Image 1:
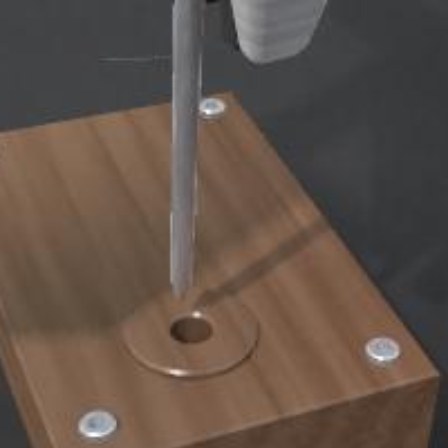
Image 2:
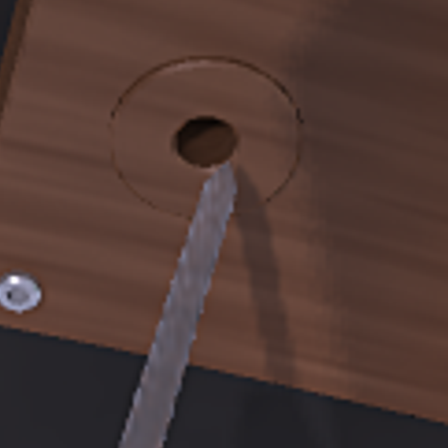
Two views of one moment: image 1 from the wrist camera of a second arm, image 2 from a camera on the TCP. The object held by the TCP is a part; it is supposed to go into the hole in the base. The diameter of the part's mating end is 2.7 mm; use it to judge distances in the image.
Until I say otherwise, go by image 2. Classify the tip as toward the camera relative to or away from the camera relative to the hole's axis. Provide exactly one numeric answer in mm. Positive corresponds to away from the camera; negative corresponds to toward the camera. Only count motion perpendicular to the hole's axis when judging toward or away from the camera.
-0.1
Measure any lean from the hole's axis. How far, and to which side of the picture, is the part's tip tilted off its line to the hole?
11° to the right
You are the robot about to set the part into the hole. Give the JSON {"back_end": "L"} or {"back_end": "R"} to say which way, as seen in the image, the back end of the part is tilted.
{"back_end": "L"}
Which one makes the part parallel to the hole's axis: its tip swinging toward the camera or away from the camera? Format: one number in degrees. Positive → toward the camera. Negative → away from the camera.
4
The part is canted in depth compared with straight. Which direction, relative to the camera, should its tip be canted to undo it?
Toward the camera
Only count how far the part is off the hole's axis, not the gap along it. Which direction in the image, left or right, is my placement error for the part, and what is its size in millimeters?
Right, 1.8 mm
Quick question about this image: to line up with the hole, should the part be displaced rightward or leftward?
It should be displaced leftward.
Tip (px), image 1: (180, 301)
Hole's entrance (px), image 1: (191, 327)
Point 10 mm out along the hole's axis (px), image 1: (187, 261)
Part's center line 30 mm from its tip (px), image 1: (186, 98)
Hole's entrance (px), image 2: (205, 145)
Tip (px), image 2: (228, 163)
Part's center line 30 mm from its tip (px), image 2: (159, 385)
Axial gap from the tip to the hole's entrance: 3.1 mm
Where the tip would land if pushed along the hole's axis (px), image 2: (227, 143)
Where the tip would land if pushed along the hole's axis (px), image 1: (181, 320)
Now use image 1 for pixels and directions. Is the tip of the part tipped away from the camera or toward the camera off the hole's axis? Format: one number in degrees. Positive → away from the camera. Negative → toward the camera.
11
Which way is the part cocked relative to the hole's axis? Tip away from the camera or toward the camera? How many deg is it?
Away, 11 degrees
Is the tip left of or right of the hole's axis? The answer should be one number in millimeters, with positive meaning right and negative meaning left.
-1.2
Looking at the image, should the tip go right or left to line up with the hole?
Right
